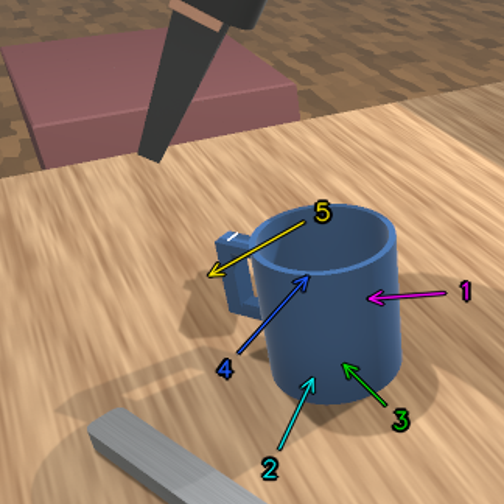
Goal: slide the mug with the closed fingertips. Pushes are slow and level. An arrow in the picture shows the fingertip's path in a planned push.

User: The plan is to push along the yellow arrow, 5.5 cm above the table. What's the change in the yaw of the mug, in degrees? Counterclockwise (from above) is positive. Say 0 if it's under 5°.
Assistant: 27
